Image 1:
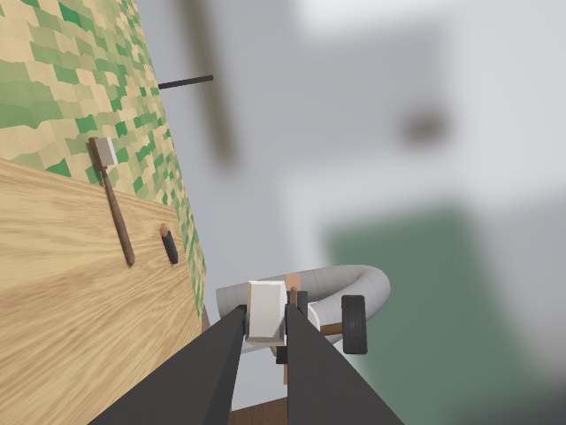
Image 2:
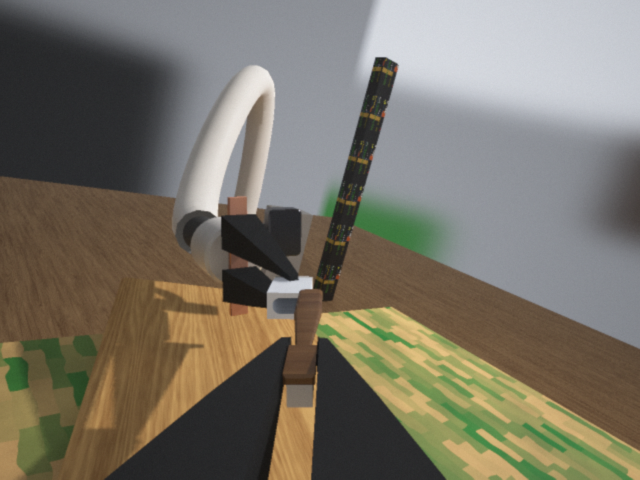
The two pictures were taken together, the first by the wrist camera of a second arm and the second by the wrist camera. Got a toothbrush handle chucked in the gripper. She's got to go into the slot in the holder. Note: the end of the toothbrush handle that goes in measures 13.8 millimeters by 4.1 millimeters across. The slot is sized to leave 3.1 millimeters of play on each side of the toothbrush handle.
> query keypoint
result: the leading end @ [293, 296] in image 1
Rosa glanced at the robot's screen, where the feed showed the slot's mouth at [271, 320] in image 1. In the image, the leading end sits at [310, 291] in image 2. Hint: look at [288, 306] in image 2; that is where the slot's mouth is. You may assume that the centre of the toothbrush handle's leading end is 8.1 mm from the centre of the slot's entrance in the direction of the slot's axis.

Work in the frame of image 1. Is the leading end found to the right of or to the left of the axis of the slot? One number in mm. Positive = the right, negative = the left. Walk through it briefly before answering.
Leading end at [293, 296], slot at [271, 320]
Gap along the axis ≈ 8.1 mm
Pushed straight in, it lands at [293, 294]
Its miss has a component of 22.4 px to the right
Scale that way ≈ 1.8 px/mm
Offset = 22.4 / 1.8 = 12.4 mm
So: 12.4
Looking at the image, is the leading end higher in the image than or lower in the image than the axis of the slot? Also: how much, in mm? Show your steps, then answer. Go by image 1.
Leading end at [293, 296], slot at [271, 320]
Gap along the axis ≈ 8.1 mm
Pushed straight in, it lands at [293, 294]
Its miss has a component of 25.7 px toward the top of the picture
Scale that way ≈ 1.85 px/mm
Offset = 25.7 / 1.85 = 13.9 mm
So: 13.9 mm higher
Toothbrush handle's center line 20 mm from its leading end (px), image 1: [293, 302]
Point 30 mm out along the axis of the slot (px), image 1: [274, 325]
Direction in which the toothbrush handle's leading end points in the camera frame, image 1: [-0.03, -0.38, -0.92]
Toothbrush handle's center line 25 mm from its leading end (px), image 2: [309, 304]
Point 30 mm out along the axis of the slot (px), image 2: [283, 323]
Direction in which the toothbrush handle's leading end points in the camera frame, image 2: [0.02, -0.16, 0.99]
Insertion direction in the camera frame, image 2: [0.02, -0.16, 0.99]
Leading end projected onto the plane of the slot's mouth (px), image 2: [311, 287]
